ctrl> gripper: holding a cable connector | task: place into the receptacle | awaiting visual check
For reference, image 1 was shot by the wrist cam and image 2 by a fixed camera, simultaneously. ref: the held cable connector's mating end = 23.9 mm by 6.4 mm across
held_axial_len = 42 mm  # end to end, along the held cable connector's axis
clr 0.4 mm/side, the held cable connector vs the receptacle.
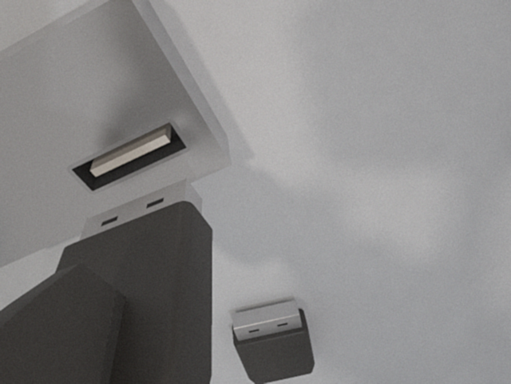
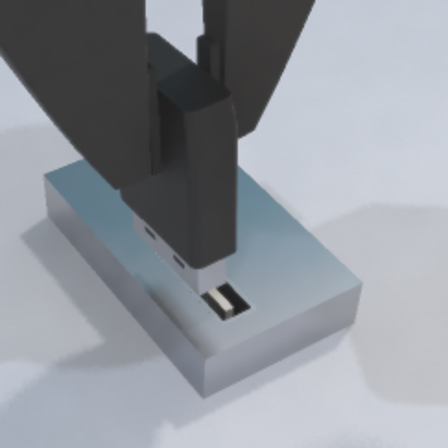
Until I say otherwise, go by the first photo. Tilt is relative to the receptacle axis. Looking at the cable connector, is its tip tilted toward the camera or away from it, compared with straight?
toward
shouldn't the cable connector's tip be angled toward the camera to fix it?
no
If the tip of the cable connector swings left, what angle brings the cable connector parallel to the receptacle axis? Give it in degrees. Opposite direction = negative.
2
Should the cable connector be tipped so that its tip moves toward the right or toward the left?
Its tip should move toward the left.
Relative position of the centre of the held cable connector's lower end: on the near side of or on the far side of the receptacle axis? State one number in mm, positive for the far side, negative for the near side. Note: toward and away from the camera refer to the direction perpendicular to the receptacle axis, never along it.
5
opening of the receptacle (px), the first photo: [129, 158]
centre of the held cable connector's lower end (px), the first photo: [144, 208]
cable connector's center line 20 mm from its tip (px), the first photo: [128, 289]
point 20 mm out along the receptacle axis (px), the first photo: [115, 220]
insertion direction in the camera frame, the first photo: [-0.12, -0.63, 0.77]
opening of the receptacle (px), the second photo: [203, 278]
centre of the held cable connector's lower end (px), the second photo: [178, 256]
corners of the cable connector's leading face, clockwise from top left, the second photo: [134, 231], [160, 219], [226, 283], [198, 296]
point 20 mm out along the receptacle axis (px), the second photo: [207, 205]
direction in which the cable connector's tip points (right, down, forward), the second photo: [0.05, 0.66, 0.75]
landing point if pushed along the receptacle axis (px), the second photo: [178, 292]
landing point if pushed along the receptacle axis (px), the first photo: [148, 179]
